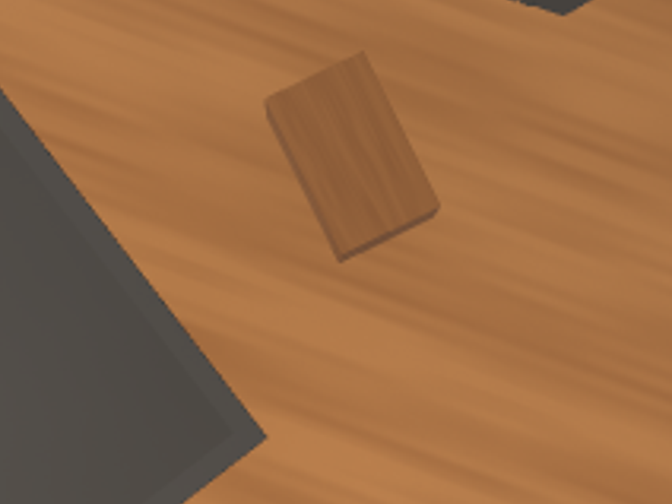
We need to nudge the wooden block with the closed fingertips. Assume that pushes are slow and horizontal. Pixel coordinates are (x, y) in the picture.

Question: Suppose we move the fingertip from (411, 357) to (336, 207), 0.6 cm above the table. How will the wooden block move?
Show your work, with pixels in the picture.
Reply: In the picture, it goes mostly up.
The center of mass is at (350, 159).
The push's line passes left of the center of mass.
Pushing up, left of the center of mass, turns it clockwise.
Answer: It slides, and turns clockwise by about 30° (seen from above).
